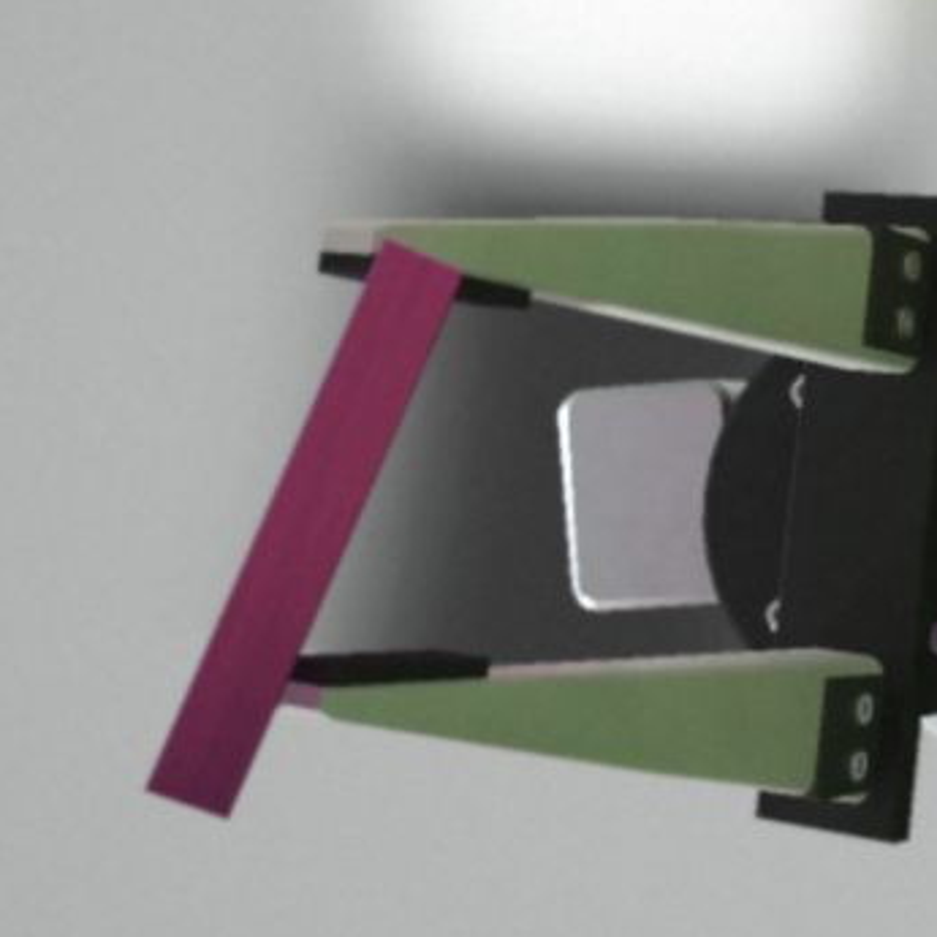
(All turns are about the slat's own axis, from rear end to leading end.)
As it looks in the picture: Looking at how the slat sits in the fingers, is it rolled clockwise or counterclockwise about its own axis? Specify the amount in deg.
16 degrees clockwise
